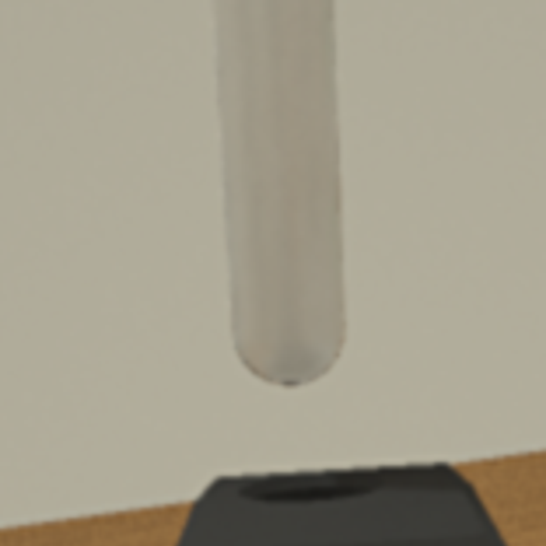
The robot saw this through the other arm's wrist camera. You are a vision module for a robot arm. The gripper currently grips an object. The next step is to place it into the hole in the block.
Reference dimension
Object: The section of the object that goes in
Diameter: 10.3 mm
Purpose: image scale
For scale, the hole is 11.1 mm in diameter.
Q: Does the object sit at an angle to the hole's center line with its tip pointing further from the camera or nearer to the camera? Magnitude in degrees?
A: Further, 5°
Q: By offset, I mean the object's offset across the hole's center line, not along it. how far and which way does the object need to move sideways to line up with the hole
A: 1.2 mm right
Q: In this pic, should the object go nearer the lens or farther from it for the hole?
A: Nearer
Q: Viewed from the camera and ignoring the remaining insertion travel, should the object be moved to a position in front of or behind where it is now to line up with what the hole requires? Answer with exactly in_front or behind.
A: in_front
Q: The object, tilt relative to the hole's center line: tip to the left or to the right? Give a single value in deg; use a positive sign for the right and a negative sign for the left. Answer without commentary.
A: -1
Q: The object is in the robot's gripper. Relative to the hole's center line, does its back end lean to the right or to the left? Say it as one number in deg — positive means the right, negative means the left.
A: +1
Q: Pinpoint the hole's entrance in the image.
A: (311, 487)
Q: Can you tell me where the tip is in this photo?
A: (291, 384)
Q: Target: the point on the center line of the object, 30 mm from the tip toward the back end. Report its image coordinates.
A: (274, 29)
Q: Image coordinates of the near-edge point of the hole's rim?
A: (313, 499)
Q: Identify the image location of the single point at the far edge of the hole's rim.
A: (310, 476)
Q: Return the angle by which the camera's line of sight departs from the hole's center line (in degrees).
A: 80°
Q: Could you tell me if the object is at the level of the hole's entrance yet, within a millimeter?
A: No
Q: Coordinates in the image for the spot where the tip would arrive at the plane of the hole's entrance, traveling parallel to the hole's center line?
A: (298, 474)
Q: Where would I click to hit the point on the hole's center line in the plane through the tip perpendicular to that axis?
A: (305, 392)
